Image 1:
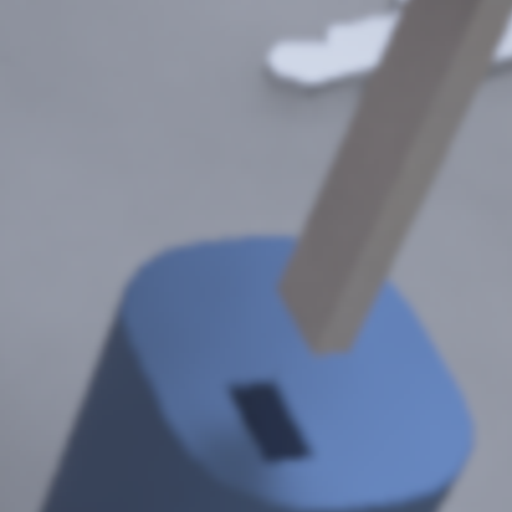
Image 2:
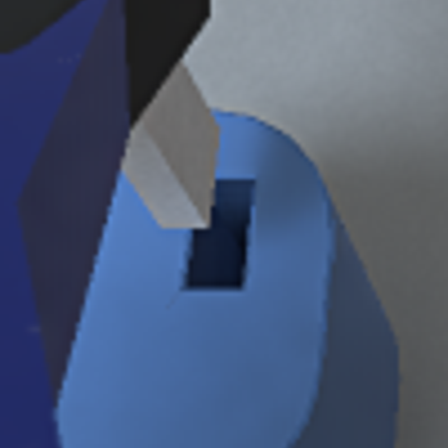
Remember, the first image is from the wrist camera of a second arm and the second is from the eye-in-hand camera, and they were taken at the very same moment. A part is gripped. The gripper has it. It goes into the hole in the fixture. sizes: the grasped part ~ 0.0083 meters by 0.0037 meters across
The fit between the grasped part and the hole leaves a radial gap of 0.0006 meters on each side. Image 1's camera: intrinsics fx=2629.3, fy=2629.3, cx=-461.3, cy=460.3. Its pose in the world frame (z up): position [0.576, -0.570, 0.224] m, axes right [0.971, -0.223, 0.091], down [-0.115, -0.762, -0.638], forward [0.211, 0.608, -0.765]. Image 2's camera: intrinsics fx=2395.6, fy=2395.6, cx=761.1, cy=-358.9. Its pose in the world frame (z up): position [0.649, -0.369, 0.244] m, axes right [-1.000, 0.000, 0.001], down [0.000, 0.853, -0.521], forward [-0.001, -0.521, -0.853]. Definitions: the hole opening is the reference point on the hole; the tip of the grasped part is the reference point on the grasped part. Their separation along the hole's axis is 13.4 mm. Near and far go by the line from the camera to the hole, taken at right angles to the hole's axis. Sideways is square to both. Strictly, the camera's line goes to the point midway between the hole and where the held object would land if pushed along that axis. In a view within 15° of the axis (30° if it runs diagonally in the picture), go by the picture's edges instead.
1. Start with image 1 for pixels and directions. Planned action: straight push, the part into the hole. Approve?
Yes. It's lined up and straight, so slide it straight in.
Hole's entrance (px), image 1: (270, 420)
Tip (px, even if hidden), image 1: (310, 323)
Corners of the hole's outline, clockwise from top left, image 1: (227, 385), (274, 380), (313, 455), (266, 461)
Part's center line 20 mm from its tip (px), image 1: (386, 162)
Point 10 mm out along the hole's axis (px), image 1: (303, 348)
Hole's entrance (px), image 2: (219, 232)
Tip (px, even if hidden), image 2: (193, 180)
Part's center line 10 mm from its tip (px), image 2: (166, 137)
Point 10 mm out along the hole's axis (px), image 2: (196, 194)
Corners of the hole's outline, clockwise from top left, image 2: (198, 178), (254, 178), (241, 287), (184, 287)
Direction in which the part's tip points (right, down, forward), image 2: [0.00, 0.52, 0.85]
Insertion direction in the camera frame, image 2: [0.00, 0.52, 0.85]
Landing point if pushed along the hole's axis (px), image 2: (224, 232)
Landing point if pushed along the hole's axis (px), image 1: (265, 420)
